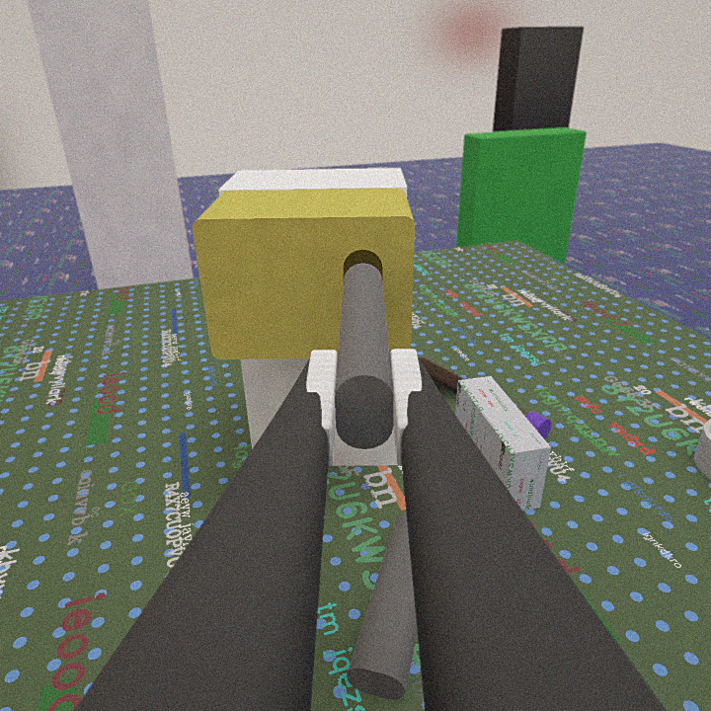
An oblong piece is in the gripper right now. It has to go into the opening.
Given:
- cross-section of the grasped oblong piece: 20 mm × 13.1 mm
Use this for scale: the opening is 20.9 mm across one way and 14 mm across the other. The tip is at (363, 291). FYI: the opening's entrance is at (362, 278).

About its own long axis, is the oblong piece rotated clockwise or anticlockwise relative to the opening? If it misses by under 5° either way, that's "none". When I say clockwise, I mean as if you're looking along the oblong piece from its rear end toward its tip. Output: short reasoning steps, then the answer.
Across its tip, its midline runs from (343, 291) to (382, 291)
Matched to the opening, that would run from (343, 291) to (382, 291)
So it's rolled about 0°
Answer: none
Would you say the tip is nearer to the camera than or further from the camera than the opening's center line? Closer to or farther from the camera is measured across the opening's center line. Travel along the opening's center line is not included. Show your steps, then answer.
Tip at (363, 291), opening at (362, 278)
Gap along the axis ≈ 10.6 mm
Pushed straight in, it lands at (362, 280)
Its miss has a component of 2.2 px further from the camera
Scale that way ≈ 2.65 px/mm
Offset = 2.2 / 2.65 = 0.8 mm
Answer: further
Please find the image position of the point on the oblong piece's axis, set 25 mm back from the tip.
(363, 322)
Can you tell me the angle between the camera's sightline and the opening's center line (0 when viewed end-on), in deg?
20°
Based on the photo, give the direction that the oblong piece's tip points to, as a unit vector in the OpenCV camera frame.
[0.01, -0.47, 0.88]
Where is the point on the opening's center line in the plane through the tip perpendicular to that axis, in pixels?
(363, 289)
